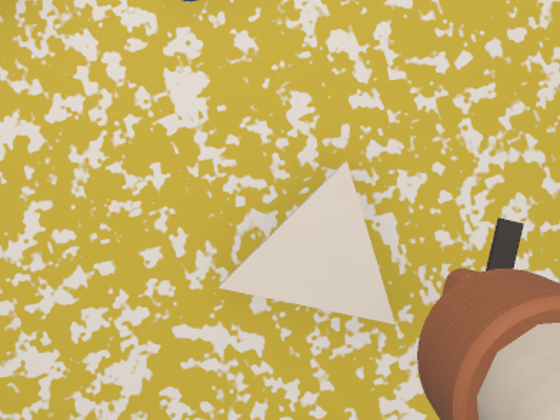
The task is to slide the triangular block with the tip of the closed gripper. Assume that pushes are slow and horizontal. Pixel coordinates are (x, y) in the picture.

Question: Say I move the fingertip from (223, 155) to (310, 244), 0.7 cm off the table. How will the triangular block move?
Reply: It slides along with almost no turn.
